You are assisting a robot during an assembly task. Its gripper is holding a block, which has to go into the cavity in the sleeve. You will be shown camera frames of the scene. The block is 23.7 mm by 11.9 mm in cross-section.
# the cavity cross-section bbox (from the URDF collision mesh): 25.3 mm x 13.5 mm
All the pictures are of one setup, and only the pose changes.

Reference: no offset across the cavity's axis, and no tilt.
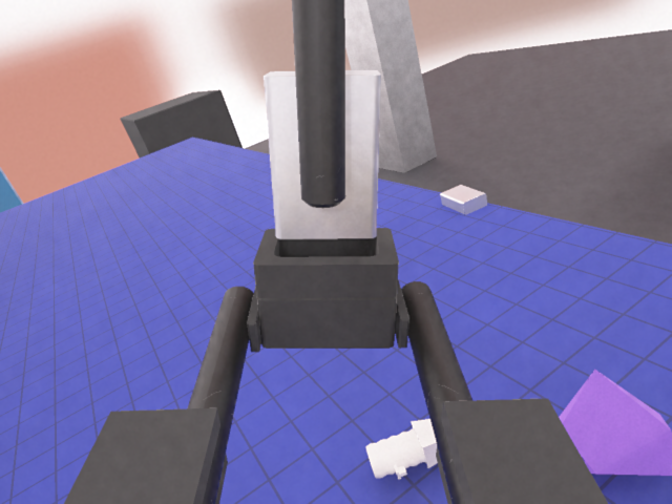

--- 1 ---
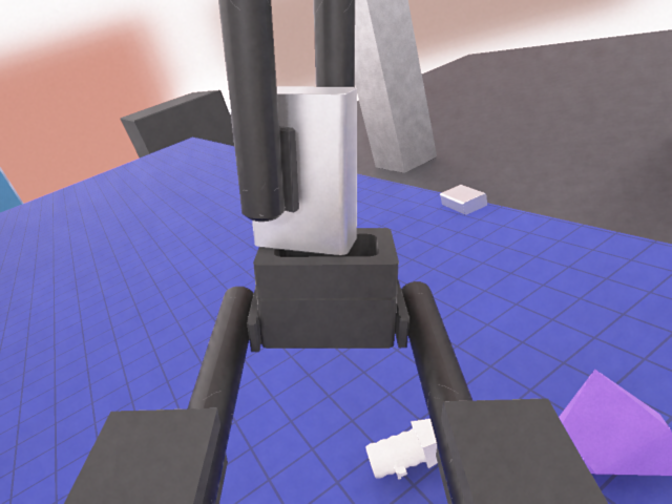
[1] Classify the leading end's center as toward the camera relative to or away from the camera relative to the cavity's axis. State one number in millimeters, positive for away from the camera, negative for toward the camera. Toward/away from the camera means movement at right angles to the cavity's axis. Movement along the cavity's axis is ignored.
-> 0.9
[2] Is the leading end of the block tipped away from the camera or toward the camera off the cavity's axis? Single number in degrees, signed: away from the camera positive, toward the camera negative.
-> 0
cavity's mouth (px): x=326, y=244

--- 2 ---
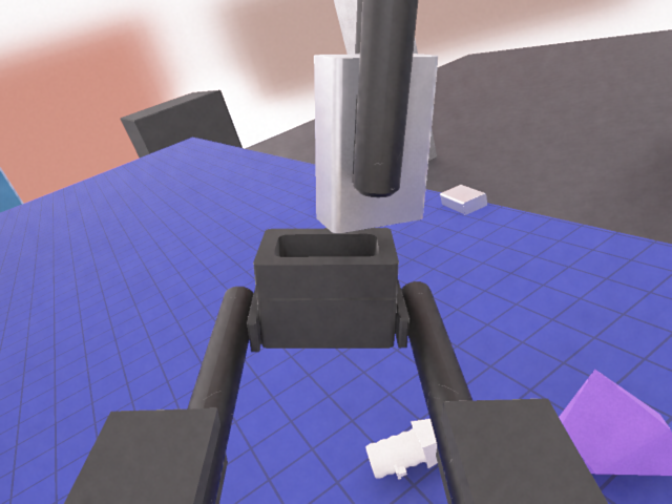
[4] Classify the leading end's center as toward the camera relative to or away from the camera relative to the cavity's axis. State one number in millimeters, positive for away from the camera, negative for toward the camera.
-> -1.0
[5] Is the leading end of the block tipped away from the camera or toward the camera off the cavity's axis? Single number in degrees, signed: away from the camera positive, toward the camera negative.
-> 0
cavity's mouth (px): x=326, y=244

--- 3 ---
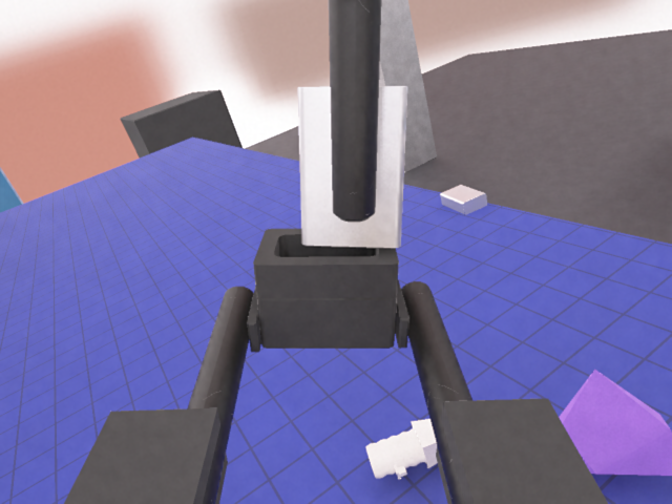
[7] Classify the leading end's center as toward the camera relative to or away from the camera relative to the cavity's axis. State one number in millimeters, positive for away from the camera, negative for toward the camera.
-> 0.5
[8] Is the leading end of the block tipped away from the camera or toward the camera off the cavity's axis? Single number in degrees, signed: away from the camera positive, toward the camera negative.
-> -8
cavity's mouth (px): x=326, y=244

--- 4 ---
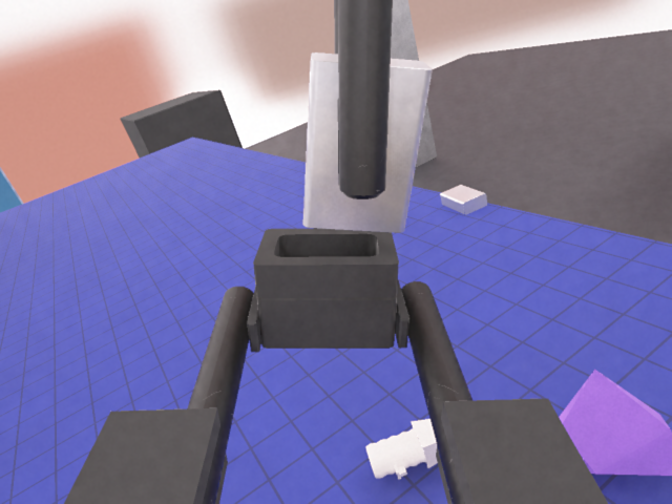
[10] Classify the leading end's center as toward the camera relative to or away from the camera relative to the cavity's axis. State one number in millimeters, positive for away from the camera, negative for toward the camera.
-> -0.5
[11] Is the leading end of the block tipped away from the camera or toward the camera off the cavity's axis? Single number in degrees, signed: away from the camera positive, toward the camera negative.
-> 4
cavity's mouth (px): x=326, y=244

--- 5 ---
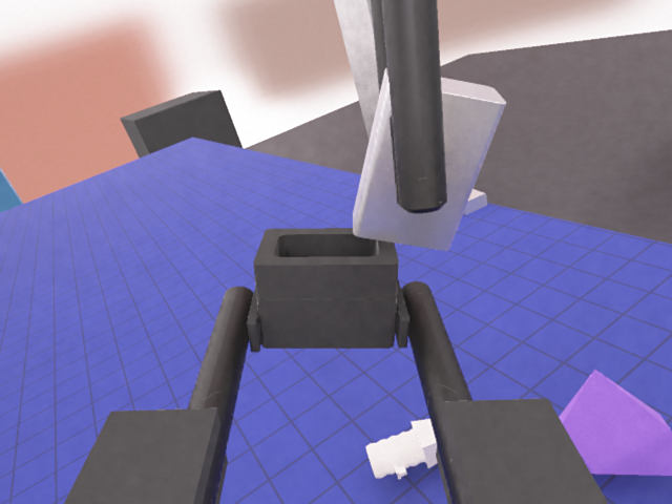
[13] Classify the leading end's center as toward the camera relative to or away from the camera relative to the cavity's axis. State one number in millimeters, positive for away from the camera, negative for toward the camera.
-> 2.0
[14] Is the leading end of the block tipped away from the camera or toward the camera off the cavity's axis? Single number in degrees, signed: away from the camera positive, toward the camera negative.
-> 9
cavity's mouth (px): x=326, y=244

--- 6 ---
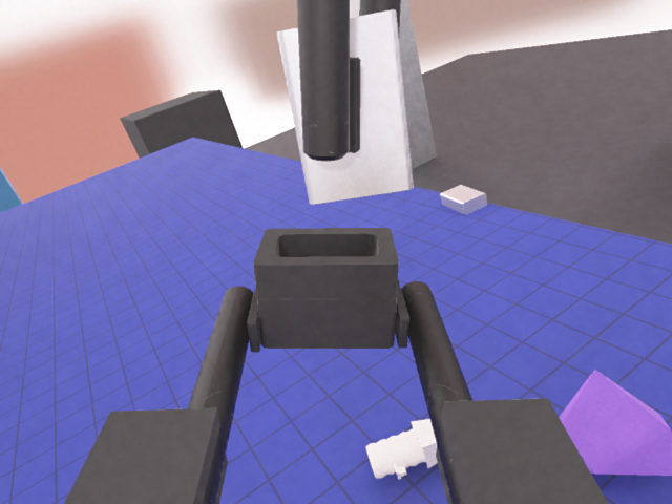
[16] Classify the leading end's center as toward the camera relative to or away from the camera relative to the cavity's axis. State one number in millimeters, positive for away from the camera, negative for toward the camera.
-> -0.2
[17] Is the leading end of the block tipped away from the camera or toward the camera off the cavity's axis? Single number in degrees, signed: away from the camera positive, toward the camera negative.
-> -4
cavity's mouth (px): x=326, y=244

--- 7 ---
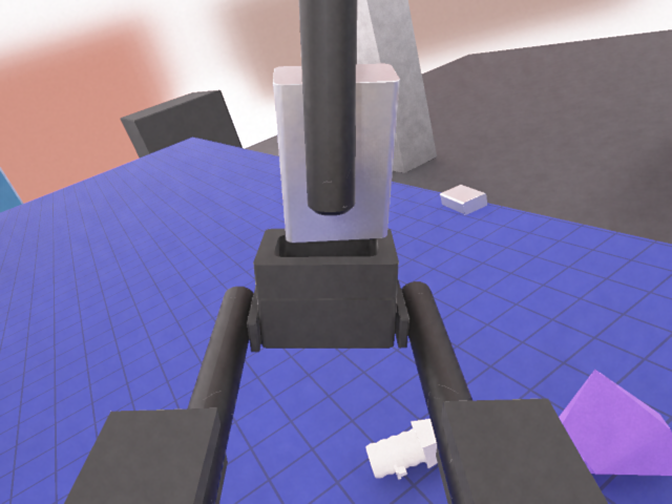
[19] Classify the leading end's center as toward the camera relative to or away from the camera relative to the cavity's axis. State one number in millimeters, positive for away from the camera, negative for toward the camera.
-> -1.2
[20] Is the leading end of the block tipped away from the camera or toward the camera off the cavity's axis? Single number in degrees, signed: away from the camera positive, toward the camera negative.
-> 11
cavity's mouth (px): x=326, y=244
